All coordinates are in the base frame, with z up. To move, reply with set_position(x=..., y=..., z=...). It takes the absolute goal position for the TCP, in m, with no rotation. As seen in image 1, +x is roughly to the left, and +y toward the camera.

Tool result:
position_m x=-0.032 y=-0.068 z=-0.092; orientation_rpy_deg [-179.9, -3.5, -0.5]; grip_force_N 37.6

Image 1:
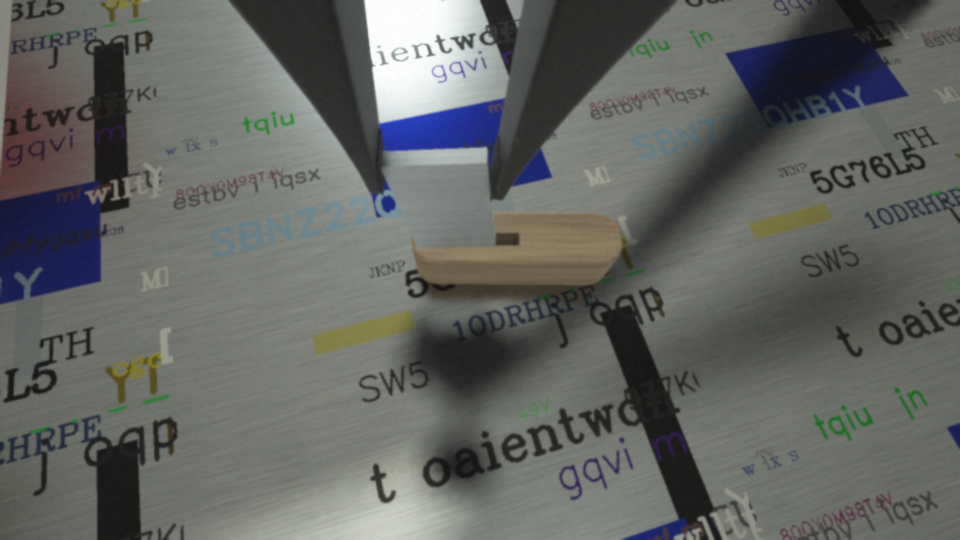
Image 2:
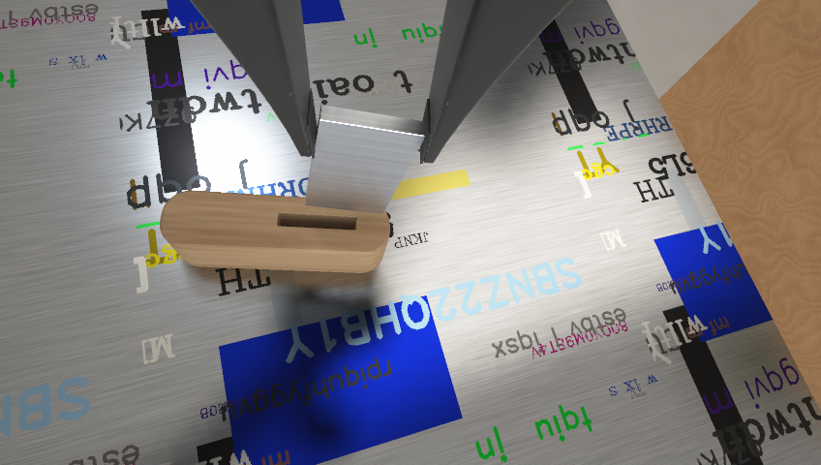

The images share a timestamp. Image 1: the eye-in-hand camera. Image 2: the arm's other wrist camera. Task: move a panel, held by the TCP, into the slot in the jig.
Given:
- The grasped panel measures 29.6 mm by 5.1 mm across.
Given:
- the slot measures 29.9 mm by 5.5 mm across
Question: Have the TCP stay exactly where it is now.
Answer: set_position(x=-0.032, y=-0.068, z=-0.092)
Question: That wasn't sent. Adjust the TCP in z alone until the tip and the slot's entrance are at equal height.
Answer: set_position(x=-0.032, y=-0.068, z=-0.099)
